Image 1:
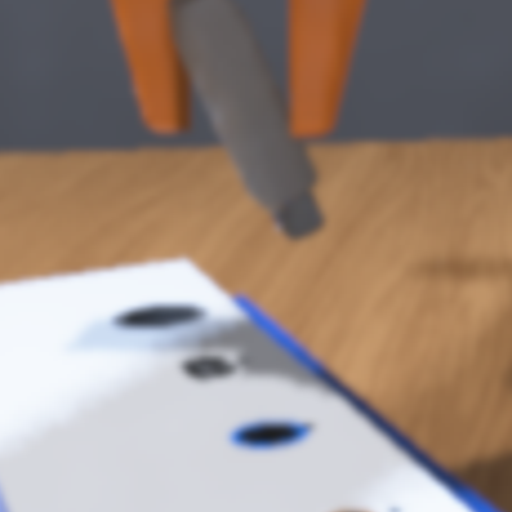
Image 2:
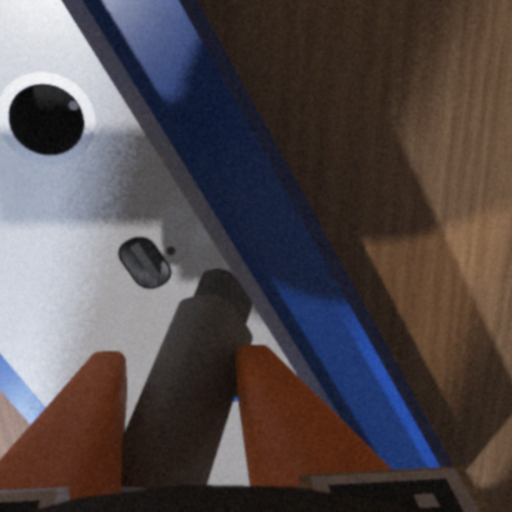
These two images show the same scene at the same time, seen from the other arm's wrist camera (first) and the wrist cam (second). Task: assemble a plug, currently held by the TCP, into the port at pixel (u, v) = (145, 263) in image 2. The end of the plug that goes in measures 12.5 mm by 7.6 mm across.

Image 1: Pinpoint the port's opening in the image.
(207, 367)
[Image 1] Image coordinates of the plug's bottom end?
(302, 224)
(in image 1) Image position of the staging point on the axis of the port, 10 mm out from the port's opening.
(202, 315)
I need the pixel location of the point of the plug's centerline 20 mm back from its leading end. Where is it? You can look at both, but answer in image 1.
(255, 127)
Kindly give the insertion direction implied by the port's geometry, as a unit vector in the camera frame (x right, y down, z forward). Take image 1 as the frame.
[0.05, 0.89, 0.45]
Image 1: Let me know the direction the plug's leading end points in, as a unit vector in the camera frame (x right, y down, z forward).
[0.36, 0.70, 0.62]
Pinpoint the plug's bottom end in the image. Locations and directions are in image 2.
(227, 290)
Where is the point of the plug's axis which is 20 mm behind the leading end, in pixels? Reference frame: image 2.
(196, 373)
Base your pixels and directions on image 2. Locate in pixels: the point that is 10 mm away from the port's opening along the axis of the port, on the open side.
(141, 286)
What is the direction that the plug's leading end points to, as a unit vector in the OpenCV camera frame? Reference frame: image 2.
[0.28, -0.66, 0.70]
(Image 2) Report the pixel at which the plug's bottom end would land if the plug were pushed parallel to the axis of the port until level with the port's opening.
(225, 230)
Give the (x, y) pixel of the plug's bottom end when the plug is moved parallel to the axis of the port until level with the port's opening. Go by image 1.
(311, 353)
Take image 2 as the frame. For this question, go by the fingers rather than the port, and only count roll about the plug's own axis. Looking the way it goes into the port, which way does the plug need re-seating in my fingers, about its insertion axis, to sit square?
Clockwise
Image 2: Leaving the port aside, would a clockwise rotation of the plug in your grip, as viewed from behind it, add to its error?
No
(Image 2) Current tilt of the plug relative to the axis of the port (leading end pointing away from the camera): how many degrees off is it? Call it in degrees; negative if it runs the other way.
-18.0
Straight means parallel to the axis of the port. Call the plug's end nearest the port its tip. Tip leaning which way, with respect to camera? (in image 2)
Toward the camera.
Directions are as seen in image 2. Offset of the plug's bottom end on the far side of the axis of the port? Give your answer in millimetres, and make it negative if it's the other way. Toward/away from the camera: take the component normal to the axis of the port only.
-9.7
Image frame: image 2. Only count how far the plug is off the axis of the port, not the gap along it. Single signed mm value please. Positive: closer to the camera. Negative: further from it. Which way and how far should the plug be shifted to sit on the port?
-9.7
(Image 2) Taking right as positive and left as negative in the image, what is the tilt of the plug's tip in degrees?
15.4°
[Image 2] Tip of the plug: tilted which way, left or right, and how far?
15.4° to the right
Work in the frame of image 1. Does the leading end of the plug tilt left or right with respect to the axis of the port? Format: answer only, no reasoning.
Right
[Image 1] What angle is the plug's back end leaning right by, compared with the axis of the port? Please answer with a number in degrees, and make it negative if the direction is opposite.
-20.2
